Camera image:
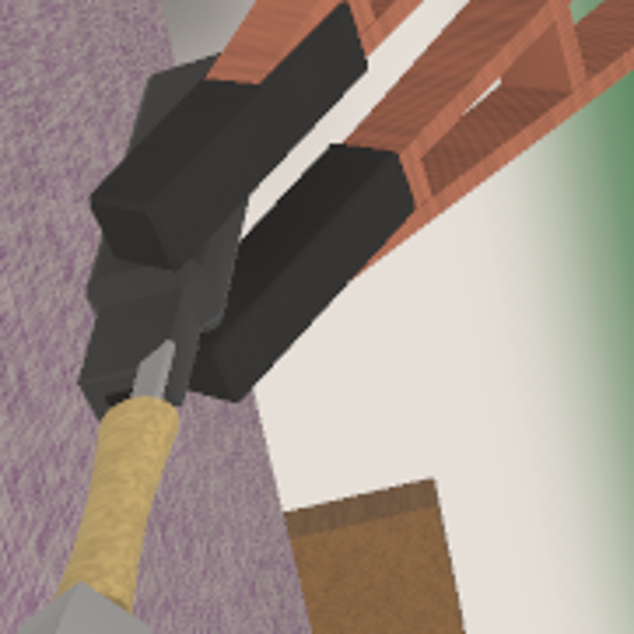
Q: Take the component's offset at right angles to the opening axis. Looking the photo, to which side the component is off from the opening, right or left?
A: Right
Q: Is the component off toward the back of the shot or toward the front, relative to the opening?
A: Toward the front
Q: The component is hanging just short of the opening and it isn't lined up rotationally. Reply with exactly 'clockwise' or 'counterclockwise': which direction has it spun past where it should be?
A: counterclockwise
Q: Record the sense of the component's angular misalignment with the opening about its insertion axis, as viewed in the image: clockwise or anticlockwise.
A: anticlockwise
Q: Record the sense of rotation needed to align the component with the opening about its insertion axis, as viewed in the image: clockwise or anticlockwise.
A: clockwise
